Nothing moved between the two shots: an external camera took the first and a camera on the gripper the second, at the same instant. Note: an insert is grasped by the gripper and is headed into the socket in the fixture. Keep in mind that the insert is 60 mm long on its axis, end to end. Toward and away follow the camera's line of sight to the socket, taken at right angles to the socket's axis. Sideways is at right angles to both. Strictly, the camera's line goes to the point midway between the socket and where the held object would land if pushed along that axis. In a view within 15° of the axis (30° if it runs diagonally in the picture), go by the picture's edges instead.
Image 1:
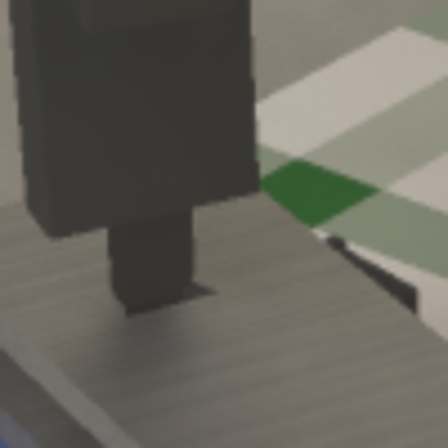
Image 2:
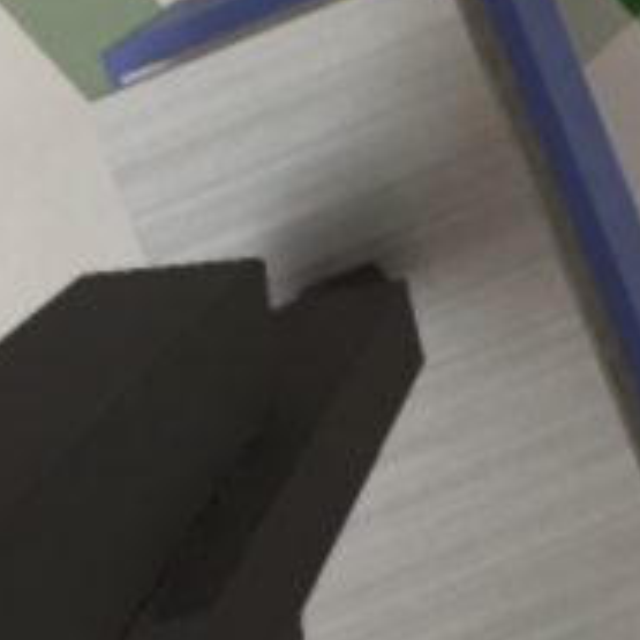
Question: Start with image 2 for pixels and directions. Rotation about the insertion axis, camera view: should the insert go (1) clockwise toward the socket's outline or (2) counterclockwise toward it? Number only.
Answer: 2

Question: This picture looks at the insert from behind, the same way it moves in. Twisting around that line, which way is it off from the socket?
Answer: Clockwise.

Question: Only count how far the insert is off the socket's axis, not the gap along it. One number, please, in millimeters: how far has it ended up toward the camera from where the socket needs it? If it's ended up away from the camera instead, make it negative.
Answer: -1 mm

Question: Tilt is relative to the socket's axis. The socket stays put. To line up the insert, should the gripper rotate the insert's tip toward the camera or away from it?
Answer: Rotate the tip 2° away from the camera.

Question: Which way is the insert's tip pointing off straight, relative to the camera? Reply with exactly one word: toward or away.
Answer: toward

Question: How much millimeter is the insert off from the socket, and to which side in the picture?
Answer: 1 mm to the left

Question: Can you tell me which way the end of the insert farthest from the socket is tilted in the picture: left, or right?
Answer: Left

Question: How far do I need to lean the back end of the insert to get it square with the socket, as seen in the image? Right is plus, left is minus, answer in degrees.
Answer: 2°
